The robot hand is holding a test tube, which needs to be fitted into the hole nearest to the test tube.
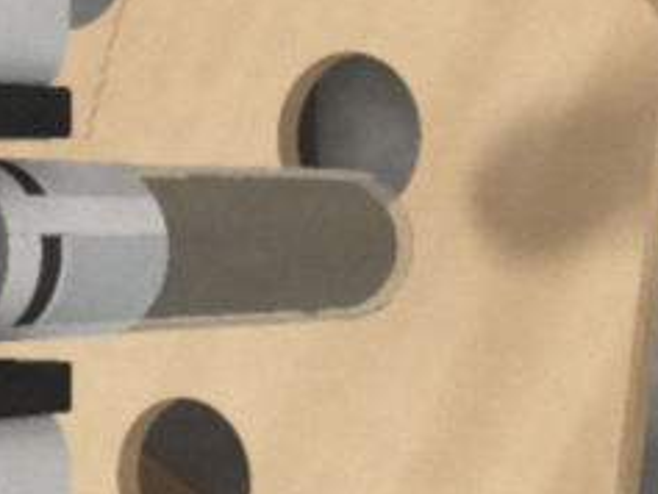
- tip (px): (355, 244)
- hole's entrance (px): (348, 136)
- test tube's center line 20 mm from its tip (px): (153, 247)
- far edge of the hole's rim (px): (277, 136)
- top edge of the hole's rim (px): (348, 51)
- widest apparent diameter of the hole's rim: 170 px
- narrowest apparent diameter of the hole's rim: 143 px
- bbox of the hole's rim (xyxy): [277, 51, 420, 220]
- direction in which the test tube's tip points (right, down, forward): [0.49, -0.01, 0.87]
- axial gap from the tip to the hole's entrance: 6.7 mm
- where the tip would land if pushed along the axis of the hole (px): (415, 243)
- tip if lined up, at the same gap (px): (286, 134)

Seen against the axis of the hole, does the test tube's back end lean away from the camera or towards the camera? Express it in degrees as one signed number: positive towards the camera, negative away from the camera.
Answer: +1

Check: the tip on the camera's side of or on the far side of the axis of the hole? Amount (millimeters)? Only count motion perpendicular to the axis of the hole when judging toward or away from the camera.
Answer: 4.7 mm to the camera's side

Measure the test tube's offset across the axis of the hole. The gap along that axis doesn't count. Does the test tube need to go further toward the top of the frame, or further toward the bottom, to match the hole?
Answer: Further toward the top

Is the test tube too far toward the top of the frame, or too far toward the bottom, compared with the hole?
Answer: Too far toward the bottom
